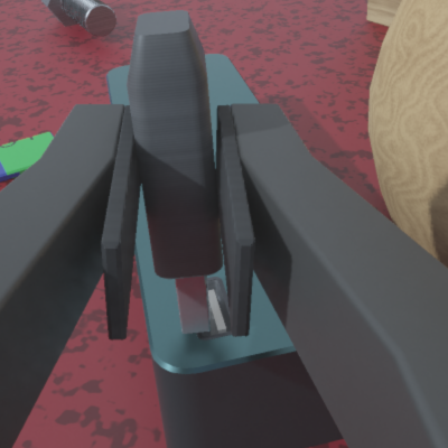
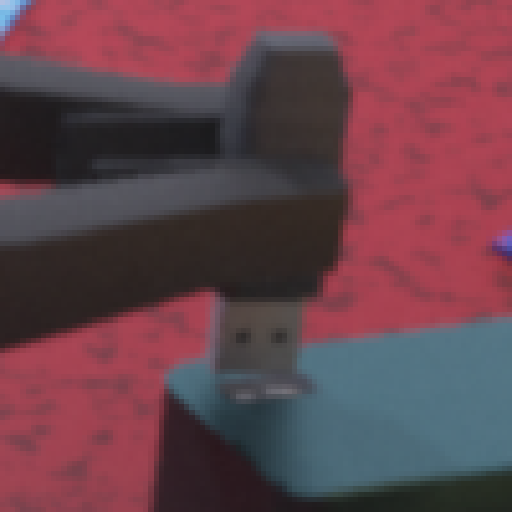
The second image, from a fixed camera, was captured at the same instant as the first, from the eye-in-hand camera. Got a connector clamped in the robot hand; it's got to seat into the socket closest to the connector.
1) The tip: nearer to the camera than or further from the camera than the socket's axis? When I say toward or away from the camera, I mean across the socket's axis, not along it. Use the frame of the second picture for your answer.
further
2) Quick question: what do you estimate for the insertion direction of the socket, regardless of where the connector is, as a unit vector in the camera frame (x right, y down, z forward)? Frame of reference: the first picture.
[0.07, 0.88, 0.47]
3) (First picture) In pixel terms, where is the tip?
[195, 306]
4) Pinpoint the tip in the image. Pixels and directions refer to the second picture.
[250, 367]
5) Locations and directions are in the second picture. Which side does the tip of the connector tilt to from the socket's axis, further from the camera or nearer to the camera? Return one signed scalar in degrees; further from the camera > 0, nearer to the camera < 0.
-1
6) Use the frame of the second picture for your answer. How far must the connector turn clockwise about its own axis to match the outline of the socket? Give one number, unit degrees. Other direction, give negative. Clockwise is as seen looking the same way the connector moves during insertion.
-9
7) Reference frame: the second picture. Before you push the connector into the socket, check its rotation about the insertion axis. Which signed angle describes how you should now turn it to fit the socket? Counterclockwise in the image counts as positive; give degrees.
+9°
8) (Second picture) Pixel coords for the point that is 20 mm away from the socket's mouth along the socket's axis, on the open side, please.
[283, 252]
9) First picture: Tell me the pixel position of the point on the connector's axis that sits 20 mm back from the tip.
[183, 203]
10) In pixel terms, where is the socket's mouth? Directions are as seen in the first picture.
[210, 306]
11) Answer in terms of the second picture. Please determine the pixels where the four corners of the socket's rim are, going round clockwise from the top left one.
[216, 384], [298, 373], [316, 389], [234, 401]
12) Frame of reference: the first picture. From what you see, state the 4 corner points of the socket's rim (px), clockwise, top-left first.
[188, 284], [217, 279], [234, 330], [202, 337]
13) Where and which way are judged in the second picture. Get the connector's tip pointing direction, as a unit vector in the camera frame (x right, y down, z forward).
[-0.15, 0.92, 0.36]
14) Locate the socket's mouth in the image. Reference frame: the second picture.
[266, 386]
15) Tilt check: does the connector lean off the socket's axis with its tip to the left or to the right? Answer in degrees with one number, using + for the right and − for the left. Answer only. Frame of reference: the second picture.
-1
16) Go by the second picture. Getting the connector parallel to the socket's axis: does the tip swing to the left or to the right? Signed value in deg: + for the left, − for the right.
-1
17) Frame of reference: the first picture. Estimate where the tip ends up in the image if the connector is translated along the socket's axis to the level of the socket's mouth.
[196, 315]
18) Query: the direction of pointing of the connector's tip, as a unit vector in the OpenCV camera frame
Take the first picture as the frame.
[0.07, 0.89, 0.45]
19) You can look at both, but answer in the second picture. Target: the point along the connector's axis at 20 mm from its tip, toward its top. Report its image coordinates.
[269, 232]
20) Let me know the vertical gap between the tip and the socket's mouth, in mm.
1.9
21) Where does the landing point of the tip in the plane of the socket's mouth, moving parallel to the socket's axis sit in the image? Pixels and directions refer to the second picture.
[248, 380]
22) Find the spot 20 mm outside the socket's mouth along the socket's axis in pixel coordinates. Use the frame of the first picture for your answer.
[200, 207]
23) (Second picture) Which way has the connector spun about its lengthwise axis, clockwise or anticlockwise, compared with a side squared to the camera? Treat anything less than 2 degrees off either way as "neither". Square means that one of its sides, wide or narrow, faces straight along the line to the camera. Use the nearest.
anticlockwise
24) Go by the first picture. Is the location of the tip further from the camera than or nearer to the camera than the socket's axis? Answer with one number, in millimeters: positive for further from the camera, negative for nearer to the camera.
-1.7
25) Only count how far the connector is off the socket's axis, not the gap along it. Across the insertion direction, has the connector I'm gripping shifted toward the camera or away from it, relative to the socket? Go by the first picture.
It has shifted toward the camera.
